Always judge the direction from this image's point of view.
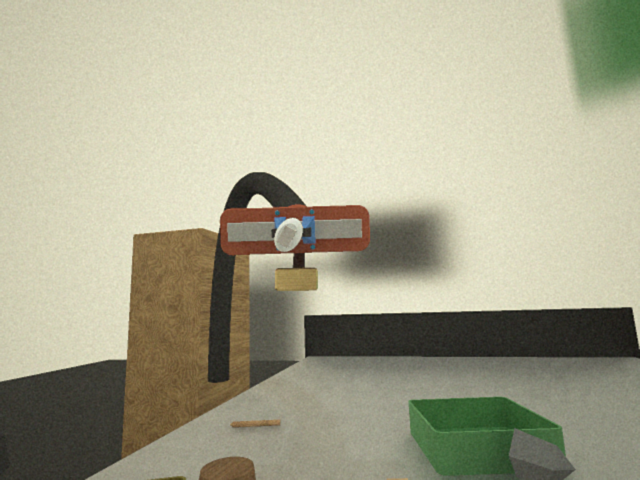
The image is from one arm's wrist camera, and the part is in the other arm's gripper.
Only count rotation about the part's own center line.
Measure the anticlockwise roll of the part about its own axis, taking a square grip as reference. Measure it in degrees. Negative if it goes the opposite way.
-30

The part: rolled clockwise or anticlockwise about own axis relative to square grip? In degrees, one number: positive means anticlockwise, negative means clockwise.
-30
